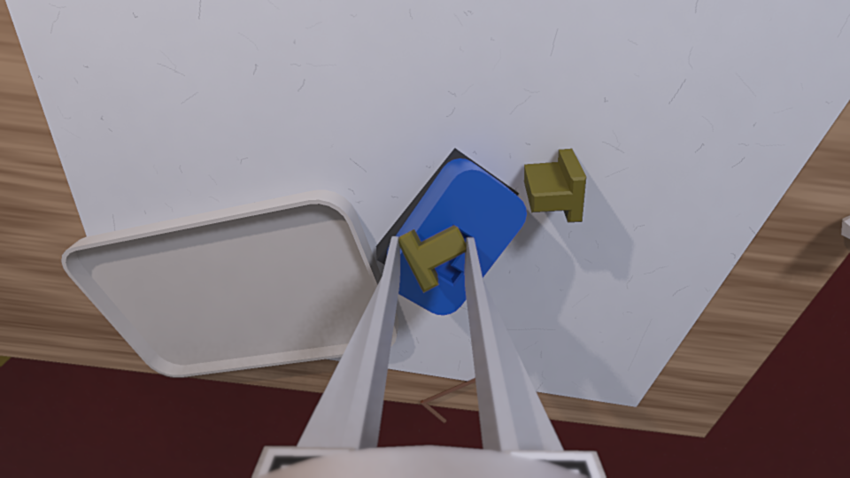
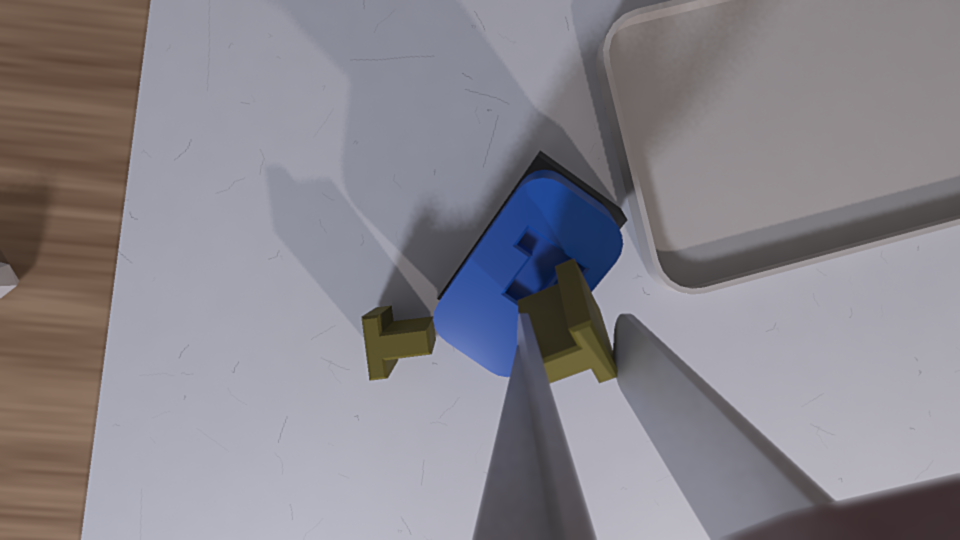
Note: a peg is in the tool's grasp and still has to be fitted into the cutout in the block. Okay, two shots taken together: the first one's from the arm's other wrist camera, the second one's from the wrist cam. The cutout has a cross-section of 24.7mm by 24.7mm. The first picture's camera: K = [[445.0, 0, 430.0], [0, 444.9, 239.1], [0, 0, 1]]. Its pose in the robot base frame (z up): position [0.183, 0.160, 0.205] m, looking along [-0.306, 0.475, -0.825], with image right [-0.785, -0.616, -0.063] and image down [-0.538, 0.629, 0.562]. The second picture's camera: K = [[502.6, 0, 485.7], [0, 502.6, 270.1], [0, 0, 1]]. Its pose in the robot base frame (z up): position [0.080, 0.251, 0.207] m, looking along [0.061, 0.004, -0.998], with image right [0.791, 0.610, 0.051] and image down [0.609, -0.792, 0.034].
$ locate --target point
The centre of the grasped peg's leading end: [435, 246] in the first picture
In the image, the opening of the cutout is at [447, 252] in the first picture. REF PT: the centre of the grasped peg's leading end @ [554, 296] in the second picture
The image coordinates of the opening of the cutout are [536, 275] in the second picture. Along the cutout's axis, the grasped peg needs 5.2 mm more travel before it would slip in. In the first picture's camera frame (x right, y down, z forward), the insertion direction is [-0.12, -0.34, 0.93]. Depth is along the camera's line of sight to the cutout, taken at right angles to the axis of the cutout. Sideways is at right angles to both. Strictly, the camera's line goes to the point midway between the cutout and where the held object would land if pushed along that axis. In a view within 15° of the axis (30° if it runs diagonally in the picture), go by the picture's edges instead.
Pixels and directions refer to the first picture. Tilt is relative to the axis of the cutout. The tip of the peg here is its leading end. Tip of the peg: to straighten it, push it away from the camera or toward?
Toward
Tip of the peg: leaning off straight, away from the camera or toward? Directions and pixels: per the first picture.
Away
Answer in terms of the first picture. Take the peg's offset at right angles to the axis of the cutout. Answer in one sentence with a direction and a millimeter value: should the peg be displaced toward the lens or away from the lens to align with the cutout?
It should be displaced 7.5 mm away from the lens.
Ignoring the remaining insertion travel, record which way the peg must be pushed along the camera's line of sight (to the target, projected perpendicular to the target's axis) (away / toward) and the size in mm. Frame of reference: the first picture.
Away, 7.5 mm
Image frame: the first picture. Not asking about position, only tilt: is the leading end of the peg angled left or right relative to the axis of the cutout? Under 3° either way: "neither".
neither
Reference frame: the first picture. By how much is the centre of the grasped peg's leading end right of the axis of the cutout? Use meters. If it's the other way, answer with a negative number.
-0.0042
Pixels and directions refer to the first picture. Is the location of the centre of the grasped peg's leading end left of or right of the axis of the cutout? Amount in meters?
left, 0.0042 m
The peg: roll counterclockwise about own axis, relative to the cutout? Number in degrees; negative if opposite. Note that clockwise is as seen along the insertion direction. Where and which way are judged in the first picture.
-28.9
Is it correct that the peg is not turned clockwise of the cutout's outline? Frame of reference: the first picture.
No
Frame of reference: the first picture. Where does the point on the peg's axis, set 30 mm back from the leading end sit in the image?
[436, 251]
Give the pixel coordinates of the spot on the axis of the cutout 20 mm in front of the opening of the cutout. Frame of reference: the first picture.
[454, 269]
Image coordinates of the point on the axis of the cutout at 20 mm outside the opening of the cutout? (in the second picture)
[534, 294]
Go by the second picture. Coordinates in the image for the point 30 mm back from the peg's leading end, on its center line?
[566, 355]
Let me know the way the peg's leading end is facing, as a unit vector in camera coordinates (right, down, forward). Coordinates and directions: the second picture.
[0.00, -0.55, 0.84]
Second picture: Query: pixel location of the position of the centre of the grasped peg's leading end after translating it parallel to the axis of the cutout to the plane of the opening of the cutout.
[554, 291]
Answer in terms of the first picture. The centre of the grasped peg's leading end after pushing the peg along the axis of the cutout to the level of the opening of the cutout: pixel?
[434, 242]
